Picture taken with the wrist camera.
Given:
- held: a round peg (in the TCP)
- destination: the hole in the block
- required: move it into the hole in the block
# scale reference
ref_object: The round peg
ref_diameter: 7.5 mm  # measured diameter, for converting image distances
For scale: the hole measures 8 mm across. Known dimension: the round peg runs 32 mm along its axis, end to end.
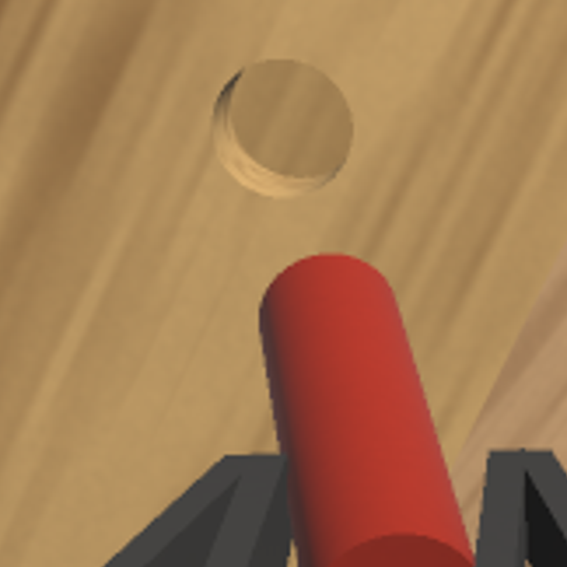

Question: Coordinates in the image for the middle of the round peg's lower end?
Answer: (328, 317)

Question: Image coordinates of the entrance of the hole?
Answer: (282, 128)

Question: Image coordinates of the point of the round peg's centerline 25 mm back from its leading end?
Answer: (378, 532)

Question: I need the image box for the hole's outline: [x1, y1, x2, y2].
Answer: [211, 59, 352, 197]

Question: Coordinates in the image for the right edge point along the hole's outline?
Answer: (352, 128)

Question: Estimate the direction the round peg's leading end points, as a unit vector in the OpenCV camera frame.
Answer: [-0.24, -0.36, 0.90]

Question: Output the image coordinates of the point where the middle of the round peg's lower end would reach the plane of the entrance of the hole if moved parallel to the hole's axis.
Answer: (345, 283)

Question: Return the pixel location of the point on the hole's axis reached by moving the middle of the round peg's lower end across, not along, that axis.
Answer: (260, 152)

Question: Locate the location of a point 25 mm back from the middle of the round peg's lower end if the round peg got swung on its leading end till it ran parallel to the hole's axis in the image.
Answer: (265, 441)

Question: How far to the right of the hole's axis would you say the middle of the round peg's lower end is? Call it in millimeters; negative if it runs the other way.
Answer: 3.3

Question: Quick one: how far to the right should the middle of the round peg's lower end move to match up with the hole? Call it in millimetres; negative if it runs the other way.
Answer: -3.3

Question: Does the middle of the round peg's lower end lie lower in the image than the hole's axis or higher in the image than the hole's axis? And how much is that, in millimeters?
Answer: Lower, 9.1 mm

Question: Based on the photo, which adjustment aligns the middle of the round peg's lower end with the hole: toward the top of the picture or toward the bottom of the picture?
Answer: Up

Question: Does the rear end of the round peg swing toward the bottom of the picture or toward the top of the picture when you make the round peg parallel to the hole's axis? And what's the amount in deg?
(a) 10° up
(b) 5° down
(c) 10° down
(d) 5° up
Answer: a

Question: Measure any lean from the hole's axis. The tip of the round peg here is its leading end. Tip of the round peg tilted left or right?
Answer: Left

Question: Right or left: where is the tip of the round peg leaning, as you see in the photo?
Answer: left
